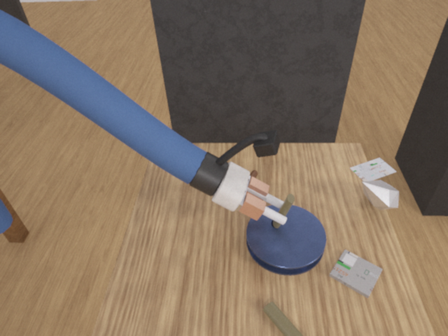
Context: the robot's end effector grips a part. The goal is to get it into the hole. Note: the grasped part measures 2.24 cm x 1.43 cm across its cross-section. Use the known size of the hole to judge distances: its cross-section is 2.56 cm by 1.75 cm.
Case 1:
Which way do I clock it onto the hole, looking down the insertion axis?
Clockwise
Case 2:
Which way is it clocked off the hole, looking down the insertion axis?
Counterclockwise
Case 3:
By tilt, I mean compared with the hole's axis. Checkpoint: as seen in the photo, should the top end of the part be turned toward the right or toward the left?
left
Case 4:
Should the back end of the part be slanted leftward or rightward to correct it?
It should be slanted leftward.
